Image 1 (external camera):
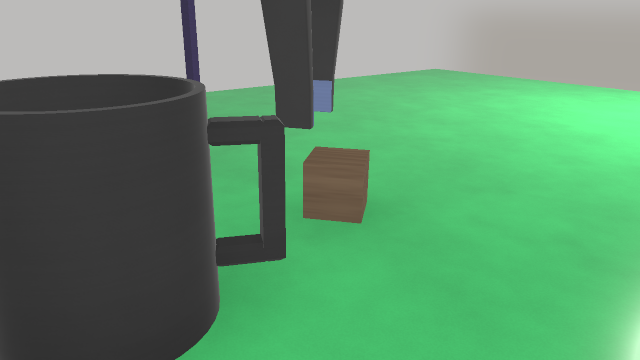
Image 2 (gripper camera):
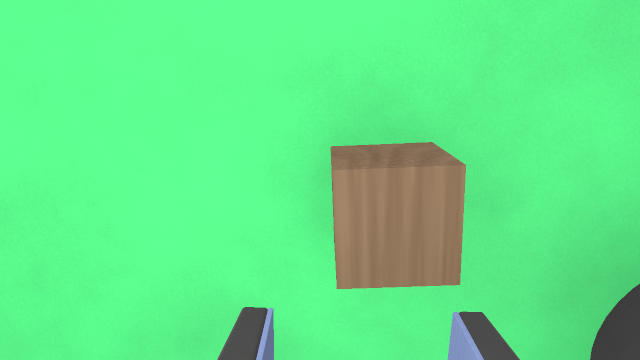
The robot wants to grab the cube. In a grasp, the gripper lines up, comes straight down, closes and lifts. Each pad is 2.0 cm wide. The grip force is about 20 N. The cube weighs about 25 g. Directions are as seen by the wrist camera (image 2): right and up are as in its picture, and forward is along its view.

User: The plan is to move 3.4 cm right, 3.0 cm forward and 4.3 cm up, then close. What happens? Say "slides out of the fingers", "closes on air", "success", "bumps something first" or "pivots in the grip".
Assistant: bumps something first
